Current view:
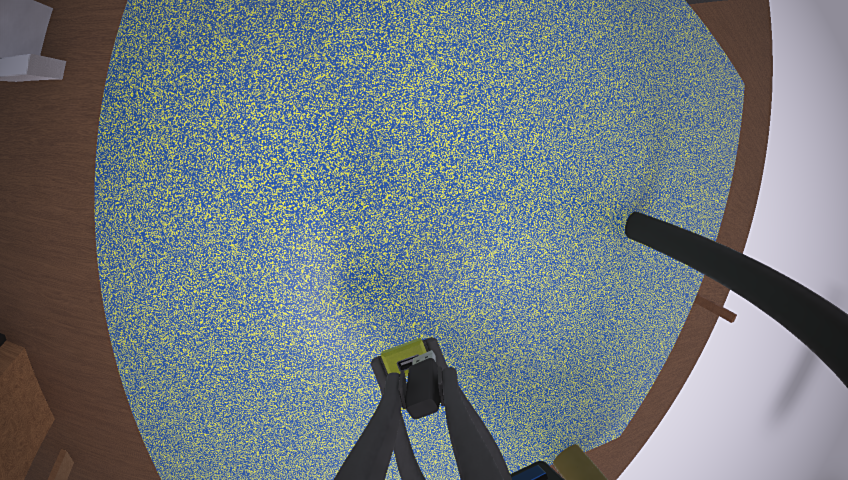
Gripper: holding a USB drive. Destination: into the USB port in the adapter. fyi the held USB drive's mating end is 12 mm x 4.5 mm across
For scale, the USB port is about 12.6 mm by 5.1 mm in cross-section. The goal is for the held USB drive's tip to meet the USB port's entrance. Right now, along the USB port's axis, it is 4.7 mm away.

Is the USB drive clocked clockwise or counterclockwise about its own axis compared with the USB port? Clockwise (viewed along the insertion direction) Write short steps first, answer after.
Across its leading end, its midline runs from (414, 361) to (433, 352)
Matched to the USB port, that would run from (414, 360) to (434, 354)
So it's rolled about 7° counterclockwise
=> counterclockwise

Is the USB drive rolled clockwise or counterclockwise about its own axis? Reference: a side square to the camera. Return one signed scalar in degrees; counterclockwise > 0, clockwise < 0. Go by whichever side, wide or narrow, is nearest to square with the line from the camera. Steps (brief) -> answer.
Across its leading end, its midline runs from (414, 361) to (433, 352)
Square to the camera, that would run from (413, 356) to (435, 357)
So it's rolled about 29° counterclockwise
=> 29

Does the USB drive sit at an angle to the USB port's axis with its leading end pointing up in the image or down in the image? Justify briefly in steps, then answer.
Leading end at (424, 357)
30 mm back along its center line: (423, 387)
If it were straight, that would be at (428, 366)
The difference has a component of 21.8 px down in the image
At about 2.03 px/mm, that's 21.8 / 2.03 = 10.7 mm
Its rear end leans asin(10.7 / 30) = 21° that way, so its leading end points up in the image
=> up

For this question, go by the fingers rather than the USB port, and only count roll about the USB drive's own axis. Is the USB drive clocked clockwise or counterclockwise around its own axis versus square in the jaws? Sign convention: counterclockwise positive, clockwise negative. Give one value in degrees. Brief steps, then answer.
Across its leading end, its midline runs from (414, 361) to (433, 352)
Square in the fingers, that would run from (413, 358) to (435, 356)
So it's rolled about 20° counterclockwise
=> 20

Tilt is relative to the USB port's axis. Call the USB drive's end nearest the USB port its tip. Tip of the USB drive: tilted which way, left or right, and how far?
5° to the right

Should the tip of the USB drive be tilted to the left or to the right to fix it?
The tip should be tilted to the left.

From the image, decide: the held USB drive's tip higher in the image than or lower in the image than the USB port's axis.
higher

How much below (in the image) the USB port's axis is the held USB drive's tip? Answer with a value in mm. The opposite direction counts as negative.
-4.1
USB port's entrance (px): (409, 363)
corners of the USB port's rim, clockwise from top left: (397, 362), (418, 355), (421, 363), (400, 370)
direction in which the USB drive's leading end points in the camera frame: [0.02, -0.17, 0.99]
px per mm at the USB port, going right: 1.8
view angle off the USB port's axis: 10°
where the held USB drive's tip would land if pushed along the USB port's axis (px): (423, 355)
